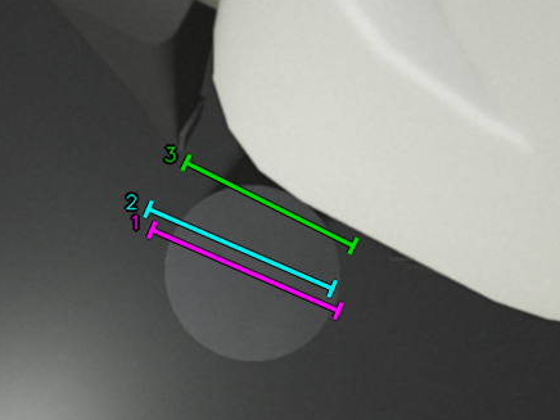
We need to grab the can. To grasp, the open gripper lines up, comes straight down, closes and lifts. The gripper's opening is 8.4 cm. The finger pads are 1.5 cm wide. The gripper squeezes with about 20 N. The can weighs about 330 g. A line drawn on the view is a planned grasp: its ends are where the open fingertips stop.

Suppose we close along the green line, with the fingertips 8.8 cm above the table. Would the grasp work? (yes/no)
no
